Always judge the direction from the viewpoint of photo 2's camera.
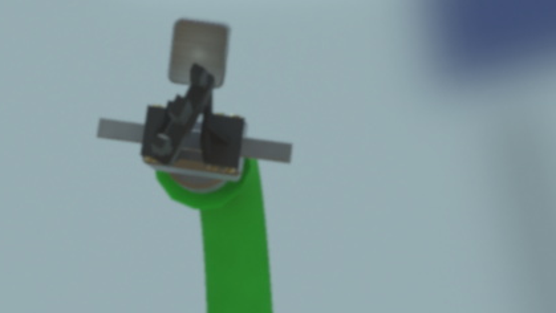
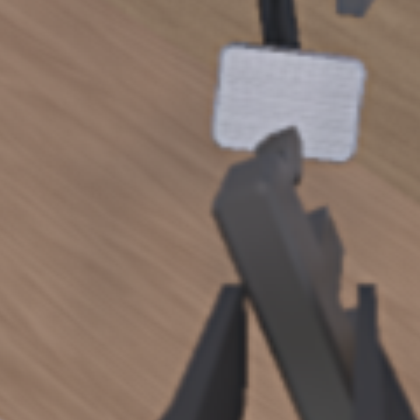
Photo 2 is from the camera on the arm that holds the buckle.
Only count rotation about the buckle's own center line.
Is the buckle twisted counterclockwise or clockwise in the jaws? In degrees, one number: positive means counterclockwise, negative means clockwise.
+20
